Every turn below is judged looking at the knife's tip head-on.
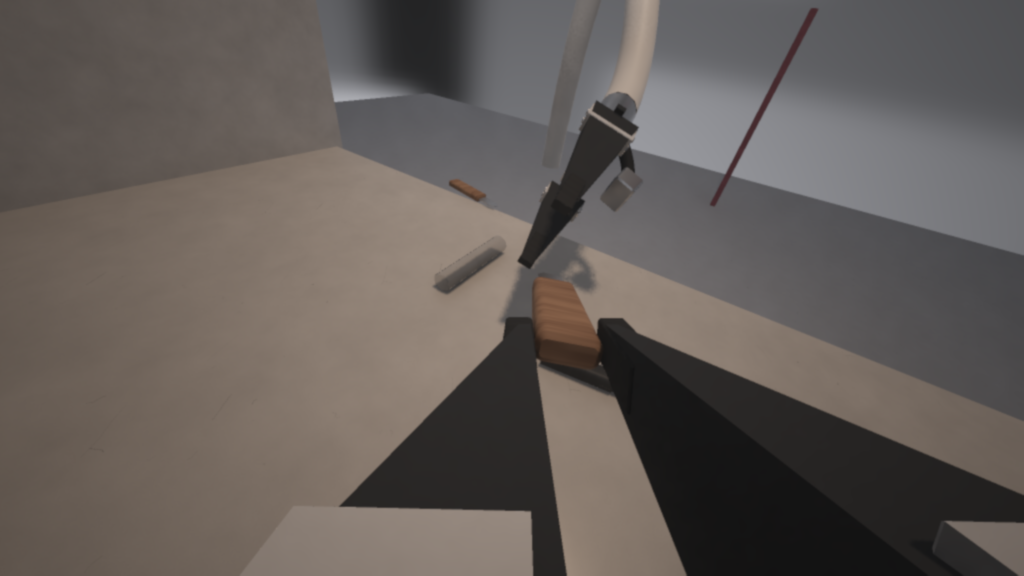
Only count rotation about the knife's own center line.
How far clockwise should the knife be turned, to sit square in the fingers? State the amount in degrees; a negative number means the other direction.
11
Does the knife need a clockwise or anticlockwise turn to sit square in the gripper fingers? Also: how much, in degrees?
Clockwise, 11°
